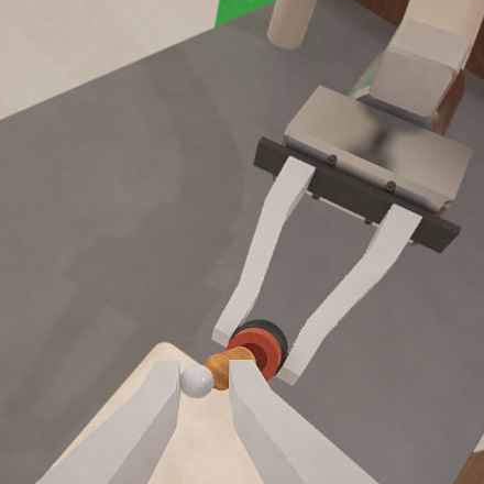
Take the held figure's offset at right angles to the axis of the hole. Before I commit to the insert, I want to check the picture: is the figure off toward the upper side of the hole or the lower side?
It's off toward the upper side in the picture.

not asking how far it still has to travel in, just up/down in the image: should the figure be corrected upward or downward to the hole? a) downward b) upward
a

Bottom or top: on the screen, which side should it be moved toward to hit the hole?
bottom

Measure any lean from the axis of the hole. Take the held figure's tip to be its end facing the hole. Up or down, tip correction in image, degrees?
Down 2°

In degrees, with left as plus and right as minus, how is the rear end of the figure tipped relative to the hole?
+24°

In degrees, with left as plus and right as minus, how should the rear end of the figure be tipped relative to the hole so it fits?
-24°
